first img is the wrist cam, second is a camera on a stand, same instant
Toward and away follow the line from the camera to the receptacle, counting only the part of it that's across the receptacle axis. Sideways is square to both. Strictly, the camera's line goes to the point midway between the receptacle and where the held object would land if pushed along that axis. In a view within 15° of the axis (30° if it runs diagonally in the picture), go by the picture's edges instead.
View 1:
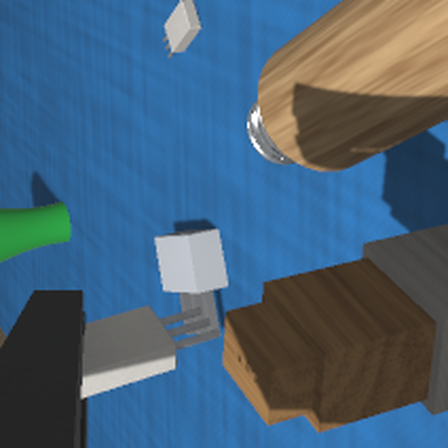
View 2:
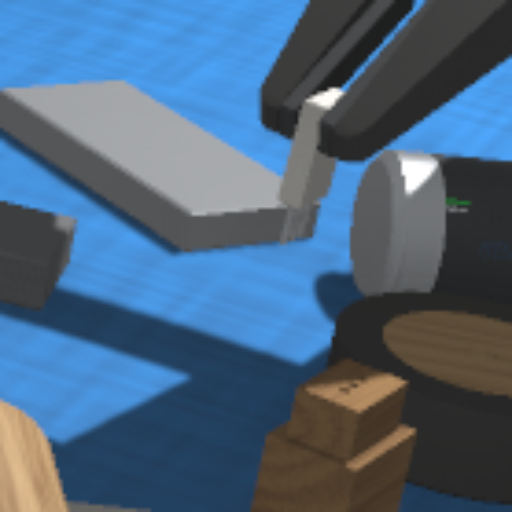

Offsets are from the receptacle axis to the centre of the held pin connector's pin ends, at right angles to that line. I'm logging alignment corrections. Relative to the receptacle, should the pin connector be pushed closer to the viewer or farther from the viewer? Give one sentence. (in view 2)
It should be pushed closer to the viewer.
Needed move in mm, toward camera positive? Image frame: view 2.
17.2 mm
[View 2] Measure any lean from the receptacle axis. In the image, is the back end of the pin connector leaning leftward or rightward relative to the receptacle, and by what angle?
Rightward, 3°
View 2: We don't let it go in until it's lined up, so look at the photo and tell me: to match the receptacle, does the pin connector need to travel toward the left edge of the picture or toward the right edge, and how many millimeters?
Toward the right edge, 12.3 mm
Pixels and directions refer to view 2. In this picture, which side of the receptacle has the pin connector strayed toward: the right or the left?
It has strayed toward the left.
